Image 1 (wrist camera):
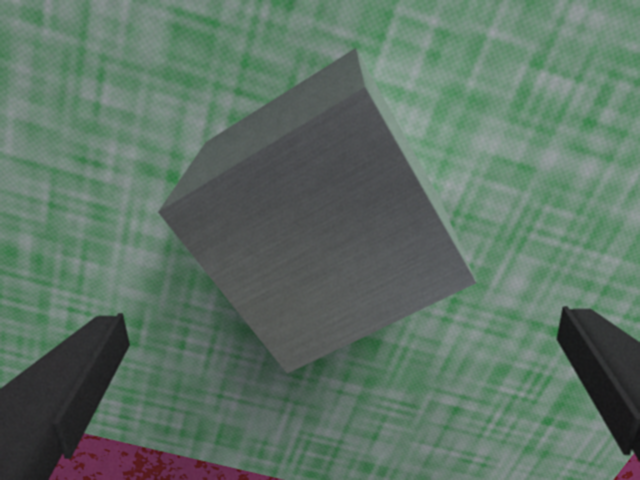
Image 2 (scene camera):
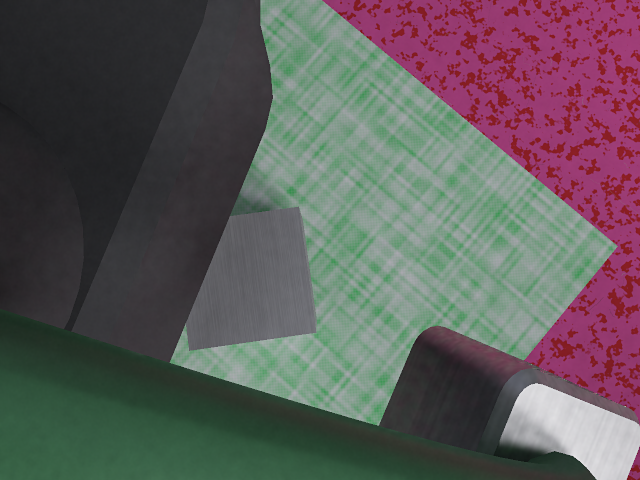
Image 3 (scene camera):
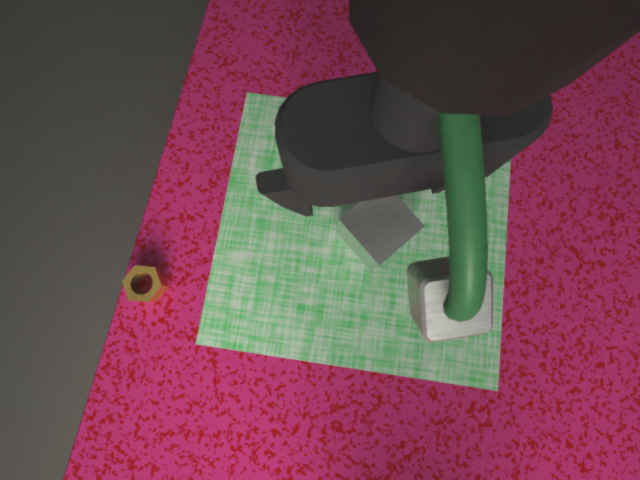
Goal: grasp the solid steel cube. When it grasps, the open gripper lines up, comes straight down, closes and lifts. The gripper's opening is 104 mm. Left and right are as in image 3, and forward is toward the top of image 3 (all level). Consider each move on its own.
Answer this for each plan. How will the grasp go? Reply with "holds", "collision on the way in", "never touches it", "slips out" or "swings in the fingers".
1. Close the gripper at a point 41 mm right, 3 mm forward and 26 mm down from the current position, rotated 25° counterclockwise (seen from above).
collision on the way in
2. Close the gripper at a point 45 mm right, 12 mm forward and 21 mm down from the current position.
collision on the way in
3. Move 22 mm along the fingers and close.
slips out
